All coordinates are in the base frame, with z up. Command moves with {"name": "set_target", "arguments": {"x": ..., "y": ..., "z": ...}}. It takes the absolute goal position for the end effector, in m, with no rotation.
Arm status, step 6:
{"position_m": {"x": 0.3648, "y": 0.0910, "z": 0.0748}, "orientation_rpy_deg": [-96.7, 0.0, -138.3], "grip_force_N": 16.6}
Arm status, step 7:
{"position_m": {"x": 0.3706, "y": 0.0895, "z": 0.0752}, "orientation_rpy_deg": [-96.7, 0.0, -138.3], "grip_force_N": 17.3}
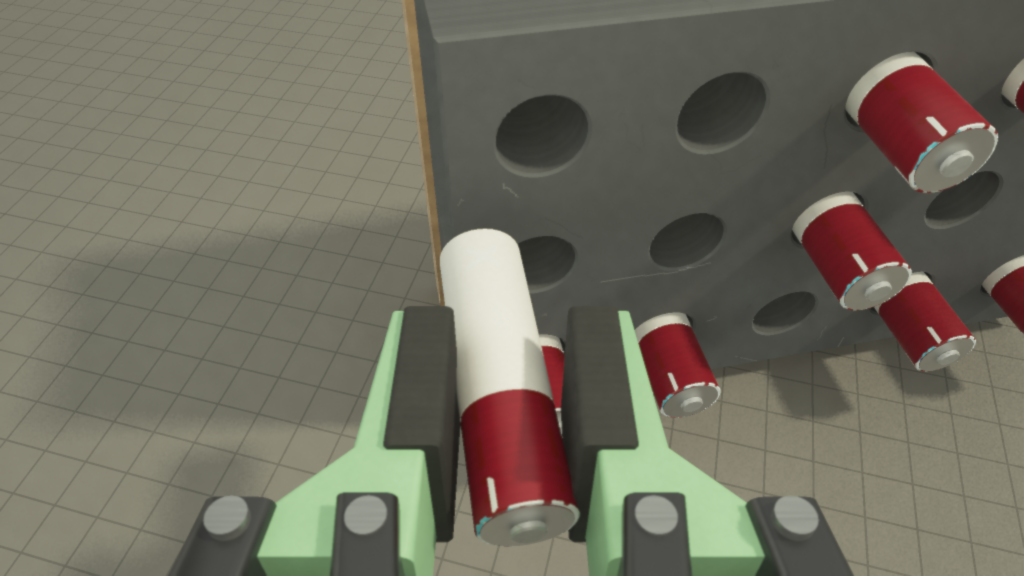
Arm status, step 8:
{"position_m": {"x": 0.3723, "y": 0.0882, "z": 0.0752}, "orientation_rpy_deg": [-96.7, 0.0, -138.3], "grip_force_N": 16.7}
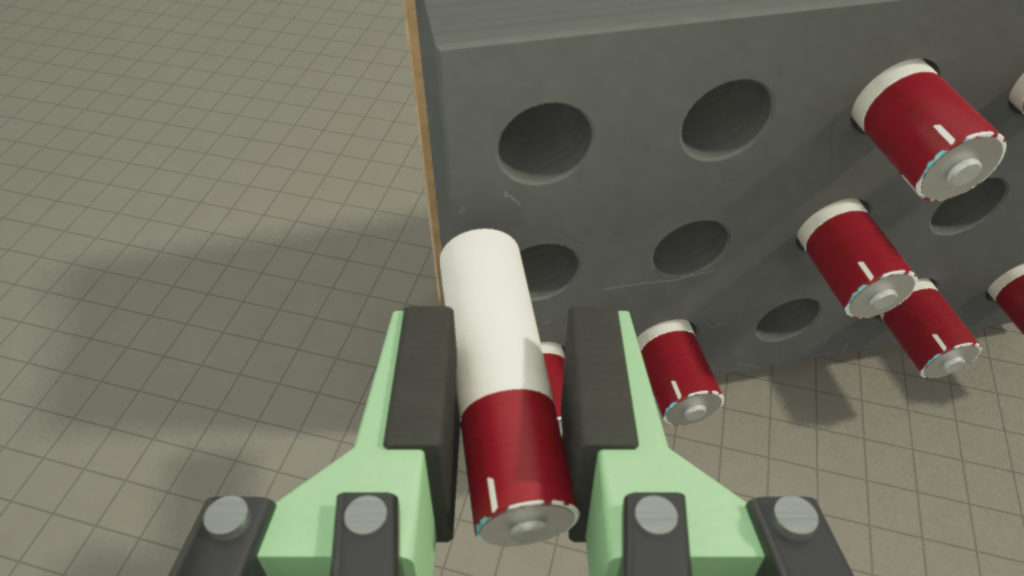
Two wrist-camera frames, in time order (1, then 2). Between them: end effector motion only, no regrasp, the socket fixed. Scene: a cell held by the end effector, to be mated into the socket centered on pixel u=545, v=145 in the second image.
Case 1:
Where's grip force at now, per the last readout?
16.7 N
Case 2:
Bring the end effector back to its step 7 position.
{"name": "set_target", "arguments": {"x": 0.3706, "y": 0.0895, "z": 0.0752}}
